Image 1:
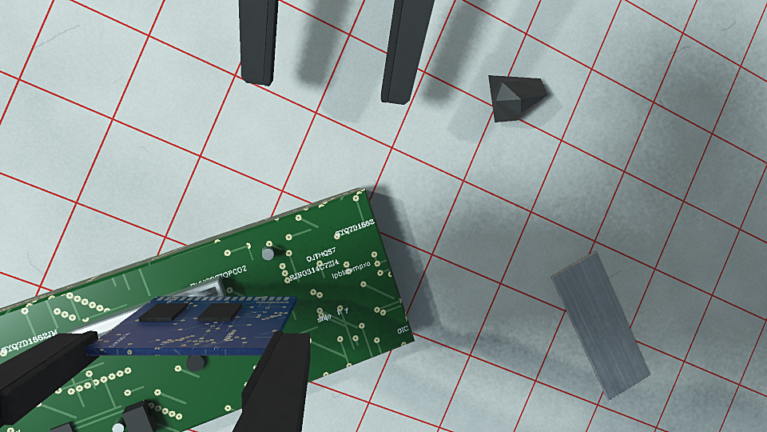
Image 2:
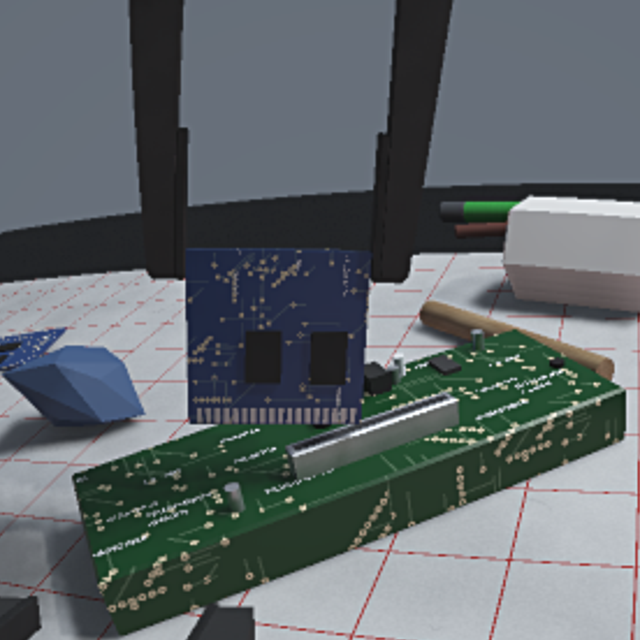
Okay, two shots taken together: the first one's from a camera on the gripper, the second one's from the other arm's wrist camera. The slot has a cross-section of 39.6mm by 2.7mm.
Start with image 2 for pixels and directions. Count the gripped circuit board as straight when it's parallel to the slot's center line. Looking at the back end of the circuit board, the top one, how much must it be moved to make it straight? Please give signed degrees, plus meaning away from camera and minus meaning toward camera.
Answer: -4°

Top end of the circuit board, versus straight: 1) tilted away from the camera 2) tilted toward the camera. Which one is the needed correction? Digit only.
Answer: 2

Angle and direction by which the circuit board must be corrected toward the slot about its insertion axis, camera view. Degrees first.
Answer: 18° counterclockwise

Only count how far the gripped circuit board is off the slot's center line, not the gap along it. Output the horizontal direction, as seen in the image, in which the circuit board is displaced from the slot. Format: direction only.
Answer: left

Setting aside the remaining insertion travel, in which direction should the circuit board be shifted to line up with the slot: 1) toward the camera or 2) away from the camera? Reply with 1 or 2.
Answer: 2

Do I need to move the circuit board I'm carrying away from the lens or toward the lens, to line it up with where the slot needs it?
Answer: I need to move it away from the lens.

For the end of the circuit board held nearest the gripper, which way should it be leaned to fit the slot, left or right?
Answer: left

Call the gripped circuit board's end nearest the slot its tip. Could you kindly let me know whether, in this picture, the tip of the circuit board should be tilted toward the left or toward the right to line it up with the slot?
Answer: The tip should be tilted toward the right.

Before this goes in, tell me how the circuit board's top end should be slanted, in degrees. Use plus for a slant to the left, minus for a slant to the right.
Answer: +12°
